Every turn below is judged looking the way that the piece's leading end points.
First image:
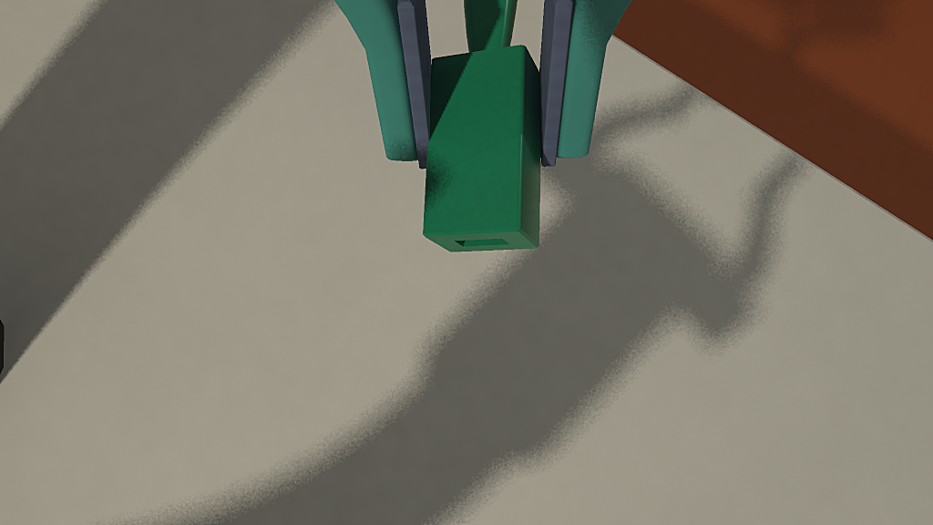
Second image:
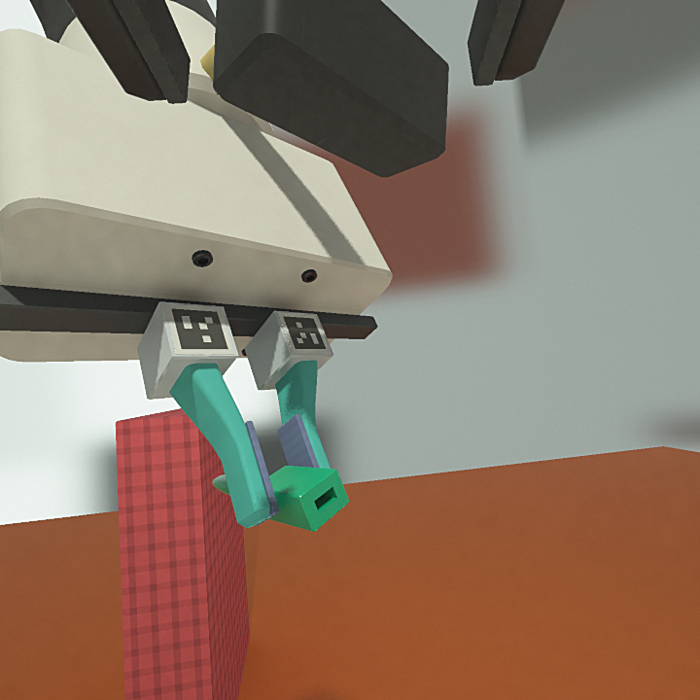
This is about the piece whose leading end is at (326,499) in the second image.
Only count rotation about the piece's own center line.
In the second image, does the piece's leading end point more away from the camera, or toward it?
toward
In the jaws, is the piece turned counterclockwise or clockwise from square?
clockwise
